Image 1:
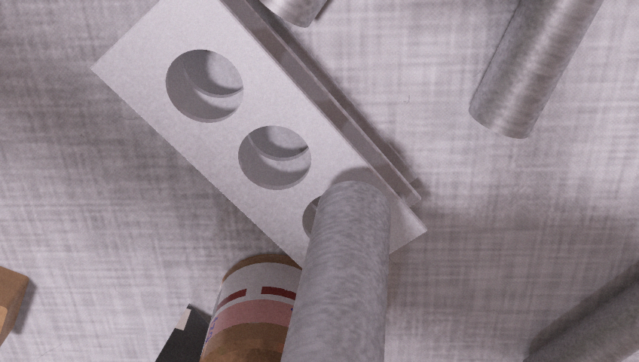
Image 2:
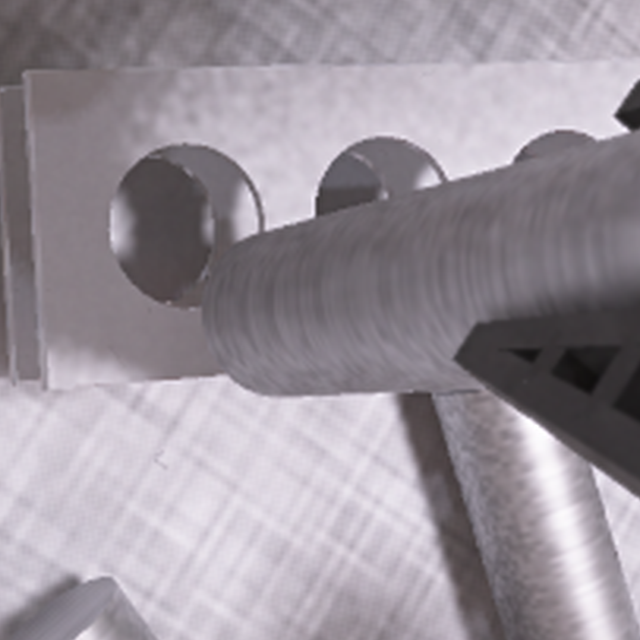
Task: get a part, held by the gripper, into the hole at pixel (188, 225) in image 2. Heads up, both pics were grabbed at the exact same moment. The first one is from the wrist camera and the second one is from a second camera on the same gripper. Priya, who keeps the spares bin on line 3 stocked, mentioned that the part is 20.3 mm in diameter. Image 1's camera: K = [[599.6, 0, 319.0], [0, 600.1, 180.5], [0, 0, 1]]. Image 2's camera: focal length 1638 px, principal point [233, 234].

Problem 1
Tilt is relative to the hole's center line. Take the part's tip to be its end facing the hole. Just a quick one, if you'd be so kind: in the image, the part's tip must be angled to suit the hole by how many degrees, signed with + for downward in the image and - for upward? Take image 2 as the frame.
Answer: -4°
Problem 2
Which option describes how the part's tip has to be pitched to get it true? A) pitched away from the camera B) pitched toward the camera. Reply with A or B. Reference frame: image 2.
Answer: A
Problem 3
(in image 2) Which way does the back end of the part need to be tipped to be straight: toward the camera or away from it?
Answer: The back end needs to be tipped toward the camera.
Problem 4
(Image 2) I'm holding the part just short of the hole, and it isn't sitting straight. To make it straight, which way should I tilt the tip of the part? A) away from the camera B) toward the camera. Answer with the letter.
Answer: A
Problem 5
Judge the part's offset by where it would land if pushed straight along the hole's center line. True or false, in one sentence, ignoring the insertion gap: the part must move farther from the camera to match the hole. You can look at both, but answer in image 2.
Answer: False, it must not move farther from the camera.
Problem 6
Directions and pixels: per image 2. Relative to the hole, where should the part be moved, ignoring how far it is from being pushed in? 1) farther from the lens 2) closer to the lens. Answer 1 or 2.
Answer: 2
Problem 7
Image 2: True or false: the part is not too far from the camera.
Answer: False
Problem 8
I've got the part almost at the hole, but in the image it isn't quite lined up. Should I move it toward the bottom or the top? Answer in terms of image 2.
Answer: top
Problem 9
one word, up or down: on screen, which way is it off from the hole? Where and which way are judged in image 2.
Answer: down
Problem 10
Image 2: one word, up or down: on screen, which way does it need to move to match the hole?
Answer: up
